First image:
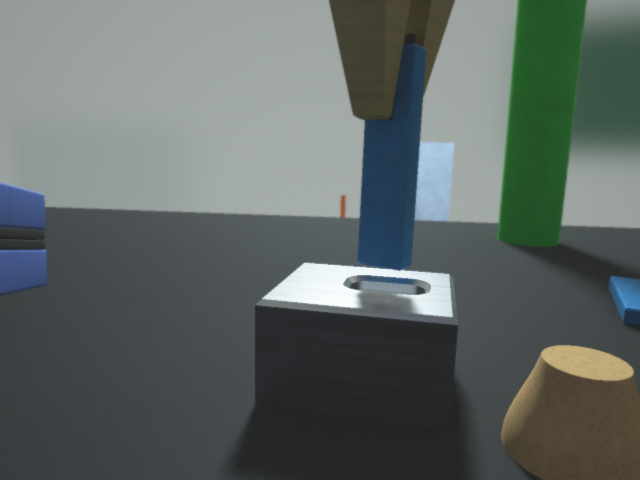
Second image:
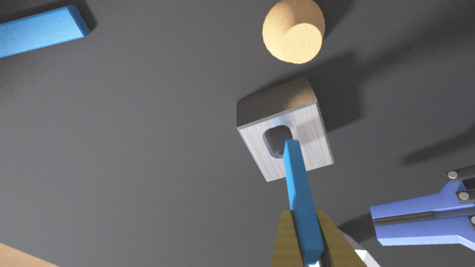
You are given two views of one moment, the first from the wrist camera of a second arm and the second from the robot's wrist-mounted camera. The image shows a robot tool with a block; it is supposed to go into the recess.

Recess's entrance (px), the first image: [386, 284]
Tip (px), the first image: [383, 266]
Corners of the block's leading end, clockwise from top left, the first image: [359, 263], [369, 261], [409, 268], [399, 271]
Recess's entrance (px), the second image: [281, 142]
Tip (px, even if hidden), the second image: [290, 148]
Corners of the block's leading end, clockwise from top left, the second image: [287, 139], [297, 140], [294, 157], [284, 156]
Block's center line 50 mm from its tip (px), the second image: [306, 232]
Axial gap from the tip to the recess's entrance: 6.6 mm
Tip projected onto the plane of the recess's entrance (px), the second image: [288, 141]
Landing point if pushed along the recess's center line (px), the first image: [382, 288]
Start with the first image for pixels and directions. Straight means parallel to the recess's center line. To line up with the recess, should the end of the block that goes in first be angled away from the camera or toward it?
away
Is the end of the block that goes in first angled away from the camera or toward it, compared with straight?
toward
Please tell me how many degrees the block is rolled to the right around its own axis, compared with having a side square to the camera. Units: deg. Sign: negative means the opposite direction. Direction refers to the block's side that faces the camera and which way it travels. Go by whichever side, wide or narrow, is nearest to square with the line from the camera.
-29
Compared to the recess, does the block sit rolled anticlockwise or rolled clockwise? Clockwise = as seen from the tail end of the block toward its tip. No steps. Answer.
Clockwise
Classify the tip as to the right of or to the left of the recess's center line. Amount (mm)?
Left, 1.2 mm
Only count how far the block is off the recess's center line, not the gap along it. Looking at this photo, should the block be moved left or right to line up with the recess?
It should be moved right.
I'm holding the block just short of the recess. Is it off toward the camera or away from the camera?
It's off toward the camera.
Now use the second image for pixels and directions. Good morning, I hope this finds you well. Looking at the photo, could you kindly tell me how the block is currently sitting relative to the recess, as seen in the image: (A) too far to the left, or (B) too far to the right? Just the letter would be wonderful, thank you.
B
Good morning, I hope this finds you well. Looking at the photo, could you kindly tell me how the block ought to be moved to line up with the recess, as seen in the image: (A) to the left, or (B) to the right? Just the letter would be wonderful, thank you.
A
